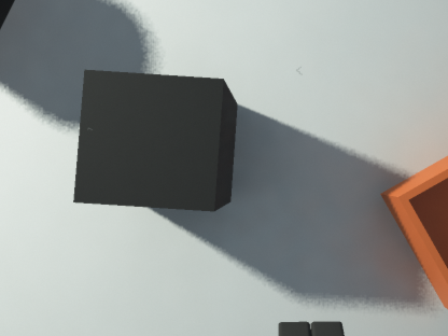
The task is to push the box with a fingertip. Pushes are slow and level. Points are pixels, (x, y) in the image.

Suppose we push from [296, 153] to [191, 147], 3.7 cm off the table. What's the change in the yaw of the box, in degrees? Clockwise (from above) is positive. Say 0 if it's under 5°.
0
